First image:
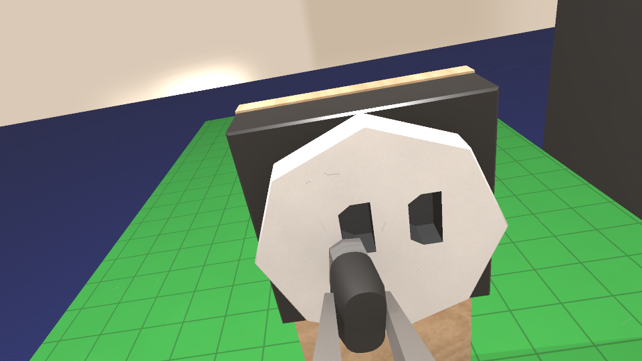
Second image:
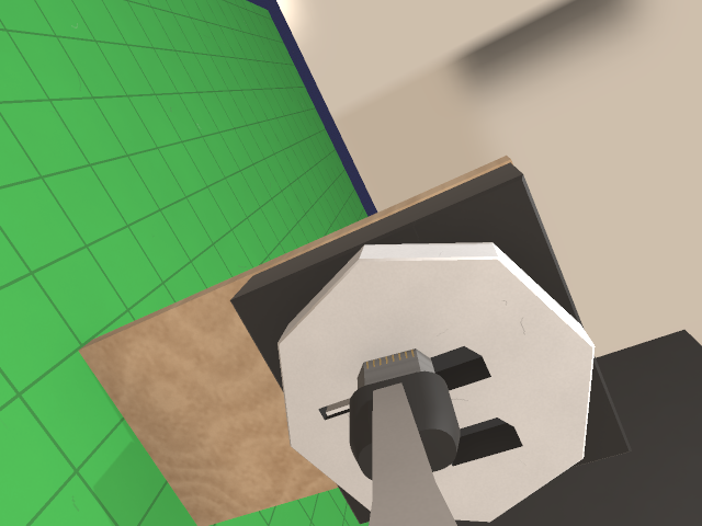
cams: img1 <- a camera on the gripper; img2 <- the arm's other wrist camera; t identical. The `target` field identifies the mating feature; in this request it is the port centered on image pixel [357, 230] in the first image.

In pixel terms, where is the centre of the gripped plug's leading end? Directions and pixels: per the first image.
(344, 264)
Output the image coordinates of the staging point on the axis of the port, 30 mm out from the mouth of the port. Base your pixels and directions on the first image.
(366, 283)
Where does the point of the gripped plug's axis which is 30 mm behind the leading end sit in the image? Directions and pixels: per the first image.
(361, 313)
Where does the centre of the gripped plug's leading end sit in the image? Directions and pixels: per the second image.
(394, 371)
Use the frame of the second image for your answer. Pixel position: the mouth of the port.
(446, 372)
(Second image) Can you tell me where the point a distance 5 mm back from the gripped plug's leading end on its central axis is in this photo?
(396, 381)
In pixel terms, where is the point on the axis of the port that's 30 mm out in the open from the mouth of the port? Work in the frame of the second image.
(450, 434)
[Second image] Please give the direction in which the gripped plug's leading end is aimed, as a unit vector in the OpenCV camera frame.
[-0.01, -0.40, 0.92]
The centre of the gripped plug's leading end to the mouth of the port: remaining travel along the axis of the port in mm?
2 mm
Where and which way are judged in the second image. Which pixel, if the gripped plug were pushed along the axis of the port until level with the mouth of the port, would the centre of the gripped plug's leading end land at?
(395, 367)
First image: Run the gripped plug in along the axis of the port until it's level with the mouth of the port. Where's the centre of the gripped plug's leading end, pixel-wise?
(343, 260)
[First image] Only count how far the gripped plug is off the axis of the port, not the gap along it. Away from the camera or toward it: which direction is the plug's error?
Away from the camera.
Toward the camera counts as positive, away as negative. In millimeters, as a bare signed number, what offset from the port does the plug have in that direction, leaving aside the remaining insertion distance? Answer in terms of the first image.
-14
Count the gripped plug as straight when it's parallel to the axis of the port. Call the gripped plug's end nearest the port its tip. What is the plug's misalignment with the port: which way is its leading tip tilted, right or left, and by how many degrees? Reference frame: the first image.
Left, 8 degrees
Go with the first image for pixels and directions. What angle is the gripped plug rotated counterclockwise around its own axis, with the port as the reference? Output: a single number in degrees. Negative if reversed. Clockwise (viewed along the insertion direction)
-9
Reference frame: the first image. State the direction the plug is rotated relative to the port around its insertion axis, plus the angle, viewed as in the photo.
clockwise, 9°
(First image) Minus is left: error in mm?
-7 mm
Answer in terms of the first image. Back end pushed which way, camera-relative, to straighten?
Away from the camera.
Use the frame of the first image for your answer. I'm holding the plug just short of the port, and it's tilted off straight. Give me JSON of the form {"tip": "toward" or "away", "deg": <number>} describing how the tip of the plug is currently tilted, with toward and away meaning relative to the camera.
{"tip": "away", "deg": 6}
